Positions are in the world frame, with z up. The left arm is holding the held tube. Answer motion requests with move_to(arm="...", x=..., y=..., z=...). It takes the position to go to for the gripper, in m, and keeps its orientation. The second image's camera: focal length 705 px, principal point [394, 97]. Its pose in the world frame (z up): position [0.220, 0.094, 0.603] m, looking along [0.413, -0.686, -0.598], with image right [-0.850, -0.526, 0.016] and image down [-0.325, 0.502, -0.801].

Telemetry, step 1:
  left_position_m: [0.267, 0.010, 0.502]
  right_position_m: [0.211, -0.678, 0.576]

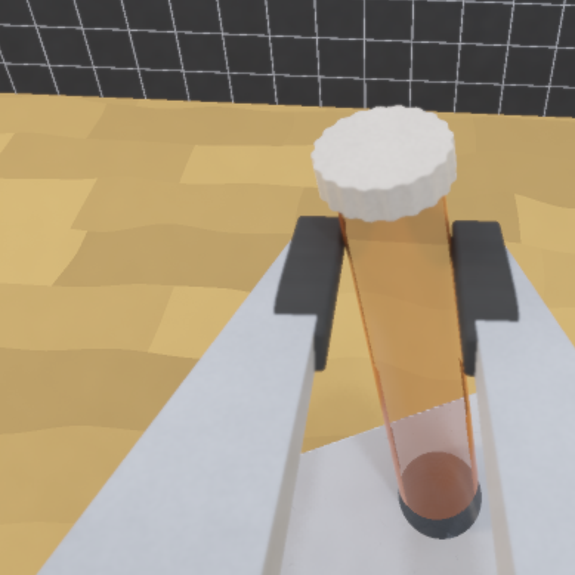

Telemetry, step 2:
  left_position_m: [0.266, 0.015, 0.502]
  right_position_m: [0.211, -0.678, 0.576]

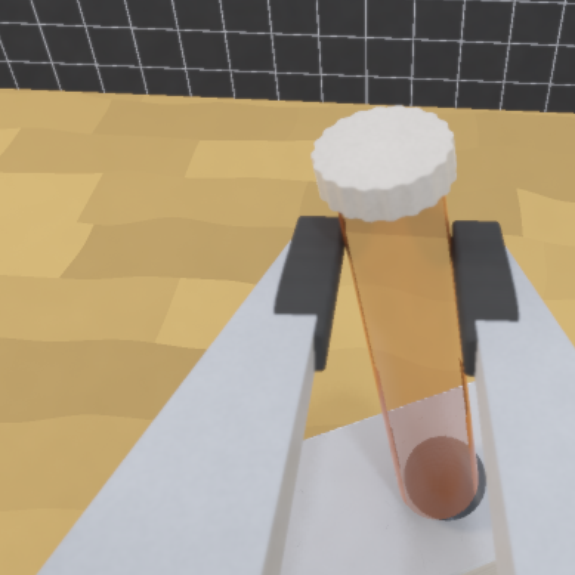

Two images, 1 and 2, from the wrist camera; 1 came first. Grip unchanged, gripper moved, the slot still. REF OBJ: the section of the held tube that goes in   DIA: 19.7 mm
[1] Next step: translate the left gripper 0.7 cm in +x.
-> move_to(arm="left", x=0.273, y=0.015, z=0.502)
